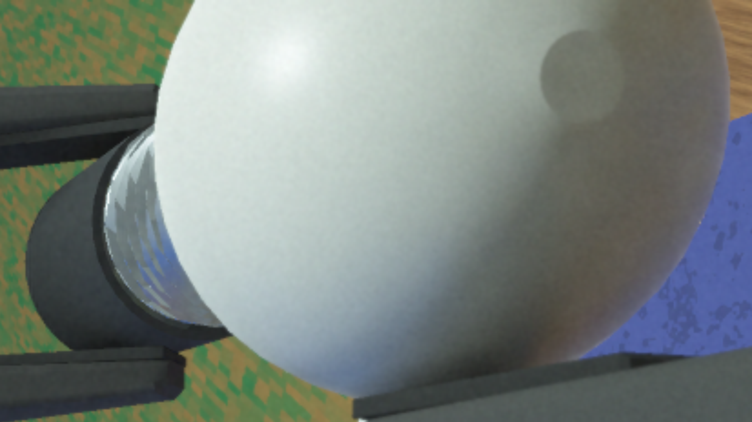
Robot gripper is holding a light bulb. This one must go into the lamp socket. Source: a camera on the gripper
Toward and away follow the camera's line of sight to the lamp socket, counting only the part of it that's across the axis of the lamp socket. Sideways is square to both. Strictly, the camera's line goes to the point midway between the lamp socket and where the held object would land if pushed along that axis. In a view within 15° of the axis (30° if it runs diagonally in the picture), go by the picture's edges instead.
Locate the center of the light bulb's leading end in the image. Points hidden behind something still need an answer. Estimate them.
[203, 220]

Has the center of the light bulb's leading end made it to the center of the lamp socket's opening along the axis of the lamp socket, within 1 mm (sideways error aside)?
no

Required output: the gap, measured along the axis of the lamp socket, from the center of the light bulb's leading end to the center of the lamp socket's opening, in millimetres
9 mm

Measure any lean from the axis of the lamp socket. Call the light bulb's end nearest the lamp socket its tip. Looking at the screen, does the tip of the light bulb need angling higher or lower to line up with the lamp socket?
Lower

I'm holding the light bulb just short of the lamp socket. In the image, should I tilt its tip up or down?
Down

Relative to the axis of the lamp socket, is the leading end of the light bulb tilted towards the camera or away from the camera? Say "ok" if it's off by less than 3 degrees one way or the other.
away

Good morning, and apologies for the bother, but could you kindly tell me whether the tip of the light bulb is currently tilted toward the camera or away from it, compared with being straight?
Away

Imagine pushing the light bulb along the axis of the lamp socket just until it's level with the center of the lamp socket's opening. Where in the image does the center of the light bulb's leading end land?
[173, 236]

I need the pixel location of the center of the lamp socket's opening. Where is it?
[199, 227]

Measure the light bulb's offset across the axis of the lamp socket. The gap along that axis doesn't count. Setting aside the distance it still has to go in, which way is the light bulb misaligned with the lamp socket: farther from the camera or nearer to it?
Nearer

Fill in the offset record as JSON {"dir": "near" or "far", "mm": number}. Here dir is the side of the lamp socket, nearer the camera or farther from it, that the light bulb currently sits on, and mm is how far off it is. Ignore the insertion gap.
{"dir": "near", "mm": 4}

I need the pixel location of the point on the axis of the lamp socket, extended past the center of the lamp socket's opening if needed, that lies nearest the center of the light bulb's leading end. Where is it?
[231, 211]

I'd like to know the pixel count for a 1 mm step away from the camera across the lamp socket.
7.3
